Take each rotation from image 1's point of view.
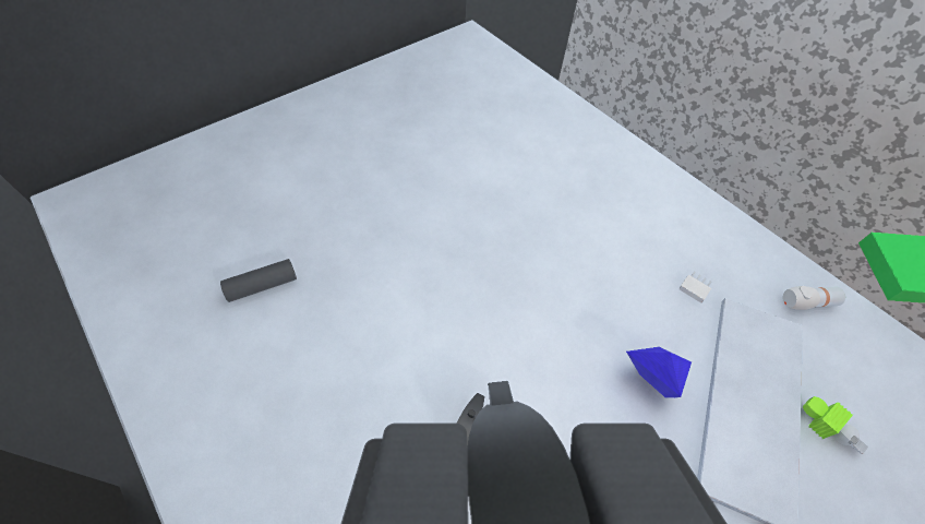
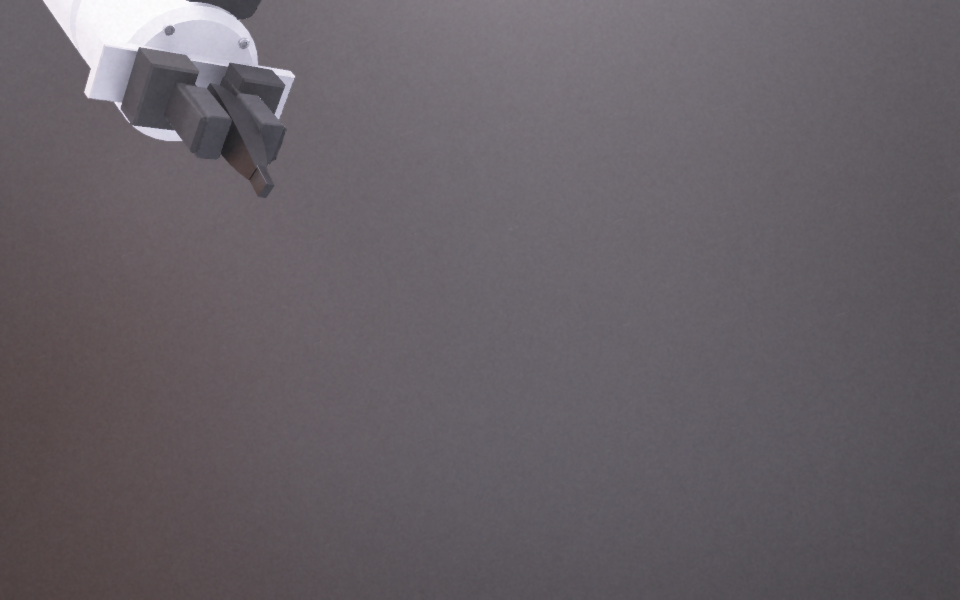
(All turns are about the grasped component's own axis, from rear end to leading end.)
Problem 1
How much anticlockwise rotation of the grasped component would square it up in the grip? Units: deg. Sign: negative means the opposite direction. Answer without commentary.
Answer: -7
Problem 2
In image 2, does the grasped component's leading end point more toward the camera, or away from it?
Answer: Toward
